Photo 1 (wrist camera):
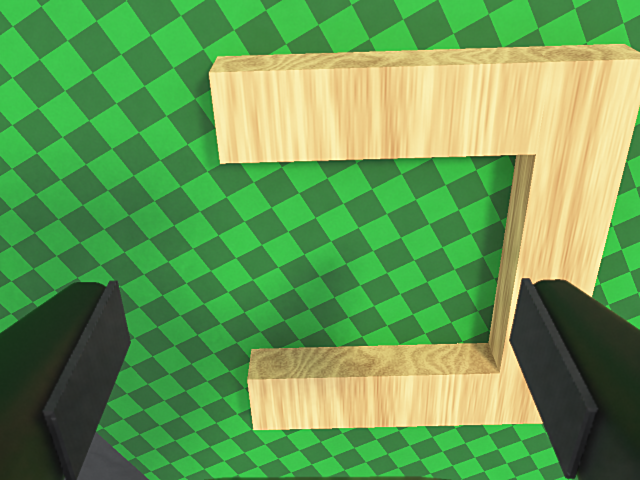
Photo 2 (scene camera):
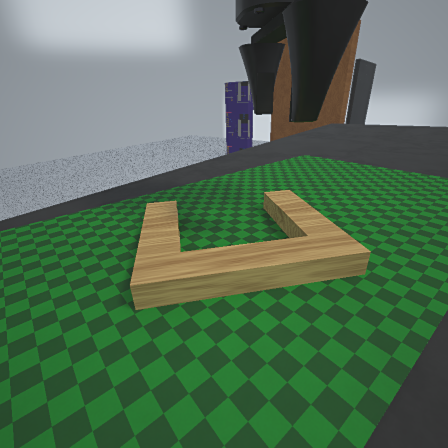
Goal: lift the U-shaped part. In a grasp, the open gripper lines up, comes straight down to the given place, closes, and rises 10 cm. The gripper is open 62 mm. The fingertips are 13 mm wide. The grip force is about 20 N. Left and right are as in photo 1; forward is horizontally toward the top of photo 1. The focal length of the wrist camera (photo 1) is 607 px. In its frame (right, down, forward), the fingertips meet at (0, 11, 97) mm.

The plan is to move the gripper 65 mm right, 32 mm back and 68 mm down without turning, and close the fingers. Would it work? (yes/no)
yes

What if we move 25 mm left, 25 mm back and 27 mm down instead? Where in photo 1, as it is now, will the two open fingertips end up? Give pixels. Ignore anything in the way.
(64, 325) and (348, 323)

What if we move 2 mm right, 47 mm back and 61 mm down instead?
(218, 311) and (435, 309)
